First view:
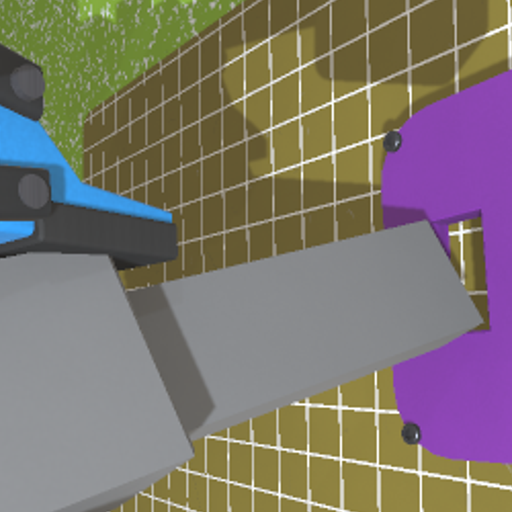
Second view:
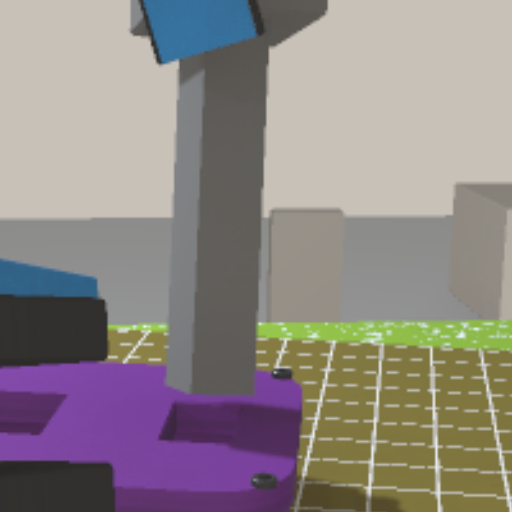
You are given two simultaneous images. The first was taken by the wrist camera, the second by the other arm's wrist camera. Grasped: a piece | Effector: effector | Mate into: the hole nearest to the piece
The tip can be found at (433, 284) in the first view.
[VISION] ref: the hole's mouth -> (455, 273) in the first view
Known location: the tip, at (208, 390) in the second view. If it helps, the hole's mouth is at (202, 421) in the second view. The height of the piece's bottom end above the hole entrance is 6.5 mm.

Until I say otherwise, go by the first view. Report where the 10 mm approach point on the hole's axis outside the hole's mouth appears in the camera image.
(425, 272)
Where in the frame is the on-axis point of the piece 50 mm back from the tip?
(261, 337)
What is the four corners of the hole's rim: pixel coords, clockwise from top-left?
(426, 222), (479, 208), (488, 329), (434, 334)
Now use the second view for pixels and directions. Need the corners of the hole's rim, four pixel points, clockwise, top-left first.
(176, 401), (240, 404), (230, 443), (160, 439)
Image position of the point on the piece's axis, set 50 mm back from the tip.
(217, 169)
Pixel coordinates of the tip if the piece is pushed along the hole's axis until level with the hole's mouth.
(207, 417)
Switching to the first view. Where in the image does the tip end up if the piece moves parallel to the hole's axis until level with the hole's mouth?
(453, 285)
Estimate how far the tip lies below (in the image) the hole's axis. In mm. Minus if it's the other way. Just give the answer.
3
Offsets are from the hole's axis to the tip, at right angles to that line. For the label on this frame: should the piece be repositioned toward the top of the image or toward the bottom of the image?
Top
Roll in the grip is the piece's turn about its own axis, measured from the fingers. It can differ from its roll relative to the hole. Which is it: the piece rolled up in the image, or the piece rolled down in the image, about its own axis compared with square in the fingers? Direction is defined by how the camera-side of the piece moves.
up
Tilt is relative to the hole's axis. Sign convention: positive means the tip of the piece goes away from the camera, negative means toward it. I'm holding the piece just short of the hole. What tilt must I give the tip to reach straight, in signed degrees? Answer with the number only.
-2
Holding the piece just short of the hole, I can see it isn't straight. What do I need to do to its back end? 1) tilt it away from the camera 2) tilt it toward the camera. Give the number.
1
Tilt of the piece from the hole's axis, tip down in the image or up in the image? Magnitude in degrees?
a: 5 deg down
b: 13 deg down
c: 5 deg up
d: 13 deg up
d
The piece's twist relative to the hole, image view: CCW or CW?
CCW
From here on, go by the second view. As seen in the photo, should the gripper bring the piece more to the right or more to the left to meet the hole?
It should bring it more to the left.
